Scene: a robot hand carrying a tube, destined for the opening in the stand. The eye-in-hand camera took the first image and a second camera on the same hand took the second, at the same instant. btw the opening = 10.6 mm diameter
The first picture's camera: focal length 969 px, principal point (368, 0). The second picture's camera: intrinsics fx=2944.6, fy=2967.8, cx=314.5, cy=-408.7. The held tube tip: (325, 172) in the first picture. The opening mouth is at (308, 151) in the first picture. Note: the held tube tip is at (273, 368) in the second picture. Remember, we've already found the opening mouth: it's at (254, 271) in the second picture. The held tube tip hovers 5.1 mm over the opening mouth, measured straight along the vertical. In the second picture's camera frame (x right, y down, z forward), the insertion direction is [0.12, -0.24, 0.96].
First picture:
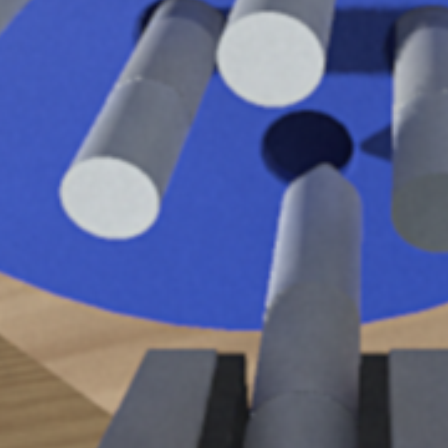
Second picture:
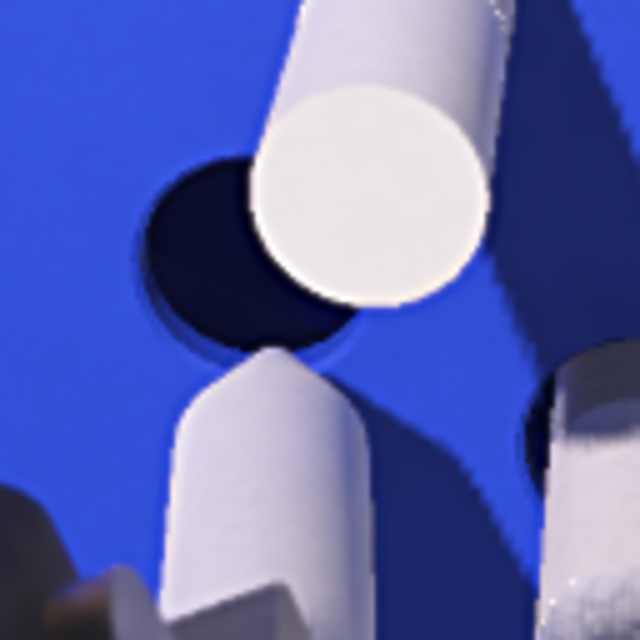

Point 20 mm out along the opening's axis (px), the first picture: (288, 268)
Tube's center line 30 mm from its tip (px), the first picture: (309, 356)
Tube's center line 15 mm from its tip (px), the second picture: (268, 562)
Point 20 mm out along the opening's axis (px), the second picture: (185, 512)
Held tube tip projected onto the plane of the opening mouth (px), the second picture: (288, 311)
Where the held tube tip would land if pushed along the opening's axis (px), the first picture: (329, 146)
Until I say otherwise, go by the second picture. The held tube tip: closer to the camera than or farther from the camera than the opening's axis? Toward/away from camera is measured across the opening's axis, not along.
Farther
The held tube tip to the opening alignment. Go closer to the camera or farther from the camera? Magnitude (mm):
Closer, 1.5 mm
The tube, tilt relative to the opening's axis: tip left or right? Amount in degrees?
Left, 6 degrees
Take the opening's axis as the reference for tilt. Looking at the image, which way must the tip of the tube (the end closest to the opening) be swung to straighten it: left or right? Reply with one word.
right
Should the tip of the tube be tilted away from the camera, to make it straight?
No
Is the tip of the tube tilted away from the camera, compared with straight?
Yes
